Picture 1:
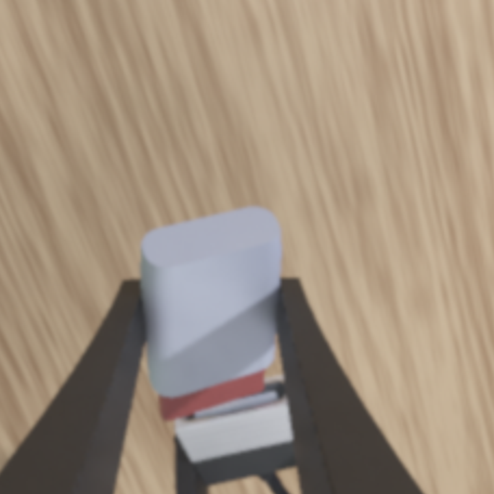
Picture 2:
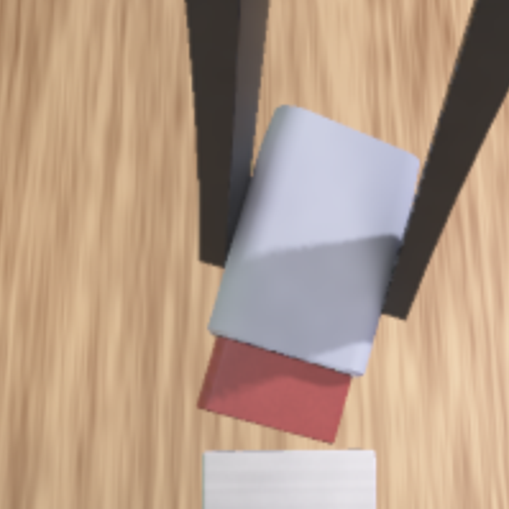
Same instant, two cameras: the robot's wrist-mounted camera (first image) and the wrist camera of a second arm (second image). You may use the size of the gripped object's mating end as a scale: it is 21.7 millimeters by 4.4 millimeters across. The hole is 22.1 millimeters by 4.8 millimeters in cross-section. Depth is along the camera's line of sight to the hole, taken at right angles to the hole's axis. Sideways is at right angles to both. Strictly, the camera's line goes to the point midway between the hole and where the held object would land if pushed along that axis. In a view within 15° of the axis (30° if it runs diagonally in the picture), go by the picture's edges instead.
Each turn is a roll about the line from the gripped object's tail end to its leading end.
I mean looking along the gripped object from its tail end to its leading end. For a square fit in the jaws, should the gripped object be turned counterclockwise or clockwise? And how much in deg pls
Clockwise, 19°
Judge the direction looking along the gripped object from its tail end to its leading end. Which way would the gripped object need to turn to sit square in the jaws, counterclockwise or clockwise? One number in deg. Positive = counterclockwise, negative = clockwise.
-19
